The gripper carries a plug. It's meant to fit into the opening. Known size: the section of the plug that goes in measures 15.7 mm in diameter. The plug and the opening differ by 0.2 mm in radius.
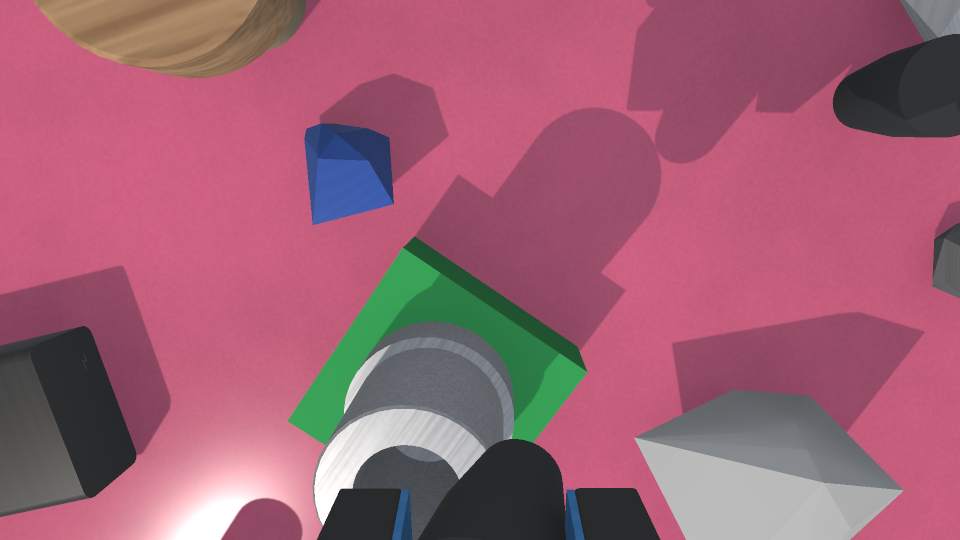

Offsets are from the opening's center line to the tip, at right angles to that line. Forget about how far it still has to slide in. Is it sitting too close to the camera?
Yes
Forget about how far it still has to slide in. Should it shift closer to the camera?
No
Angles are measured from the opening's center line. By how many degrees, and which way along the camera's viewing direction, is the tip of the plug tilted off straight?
1.8° toward the camera
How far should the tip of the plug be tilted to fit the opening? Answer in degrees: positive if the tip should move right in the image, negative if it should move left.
-11.7°
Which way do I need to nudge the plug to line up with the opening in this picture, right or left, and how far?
Left, 15 mm
